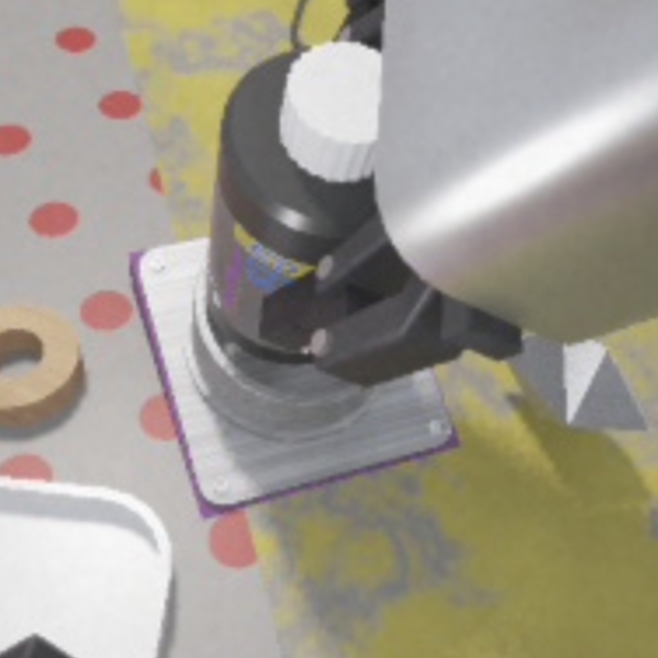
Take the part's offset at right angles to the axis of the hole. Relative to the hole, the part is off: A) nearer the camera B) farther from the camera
B
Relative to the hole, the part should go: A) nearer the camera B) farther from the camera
A
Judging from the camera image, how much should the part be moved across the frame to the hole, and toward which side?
4 mm toward the right
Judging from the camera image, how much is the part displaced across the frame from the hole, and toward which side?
4 mm toward the left
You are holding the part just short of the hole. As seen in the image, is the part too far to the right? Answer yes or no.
No
